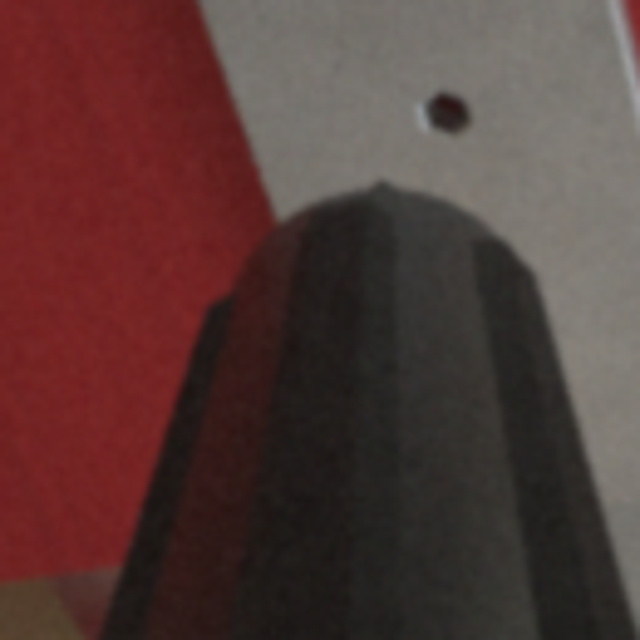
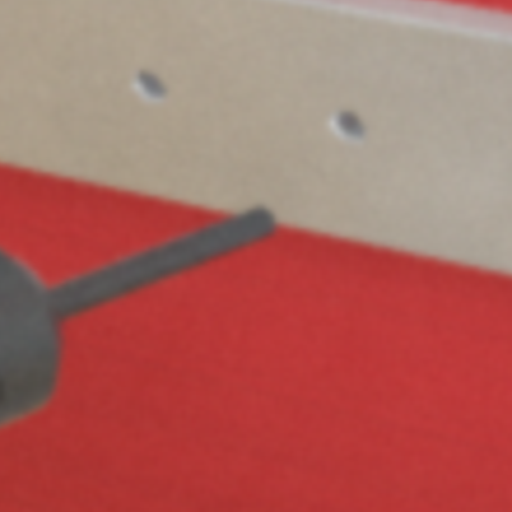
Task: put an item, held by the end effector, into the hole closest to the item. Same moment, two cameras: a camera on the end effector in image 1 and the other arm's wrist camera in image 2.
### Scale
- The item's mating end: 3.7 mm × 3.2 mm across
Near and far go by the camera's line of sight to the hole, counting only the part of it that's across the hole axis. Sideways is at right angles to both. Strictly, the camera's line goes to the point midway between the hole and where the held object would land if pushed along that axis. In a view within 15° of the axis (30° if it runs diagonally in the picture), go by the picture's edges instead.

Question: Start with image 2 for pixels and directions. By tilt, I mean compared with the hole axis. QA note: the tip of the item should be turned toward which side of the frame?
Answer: Left
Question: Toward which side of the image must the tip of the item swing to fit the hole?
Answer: Left
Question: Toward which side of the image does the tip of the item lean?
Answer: Right
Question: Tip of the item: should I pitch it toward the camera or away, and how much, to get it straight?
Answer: Toward, 2.6°
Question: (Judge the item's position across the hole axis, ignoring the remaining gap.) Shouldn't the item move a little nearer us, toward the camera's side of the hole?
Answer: Yes
